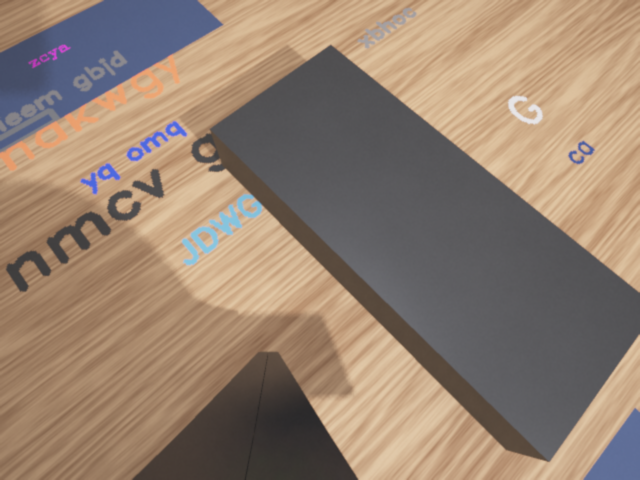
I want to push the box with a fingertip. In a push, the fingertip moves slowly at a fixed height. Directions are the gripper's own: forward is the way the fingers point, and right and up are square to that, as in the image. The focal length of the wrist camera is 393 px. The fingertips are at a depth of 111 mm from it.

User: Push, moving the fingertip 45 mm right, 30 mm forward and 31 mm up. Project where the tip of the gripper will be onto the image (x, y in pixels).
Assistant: [412, 220]

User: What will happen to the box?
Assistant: It slides along with almost no turn.
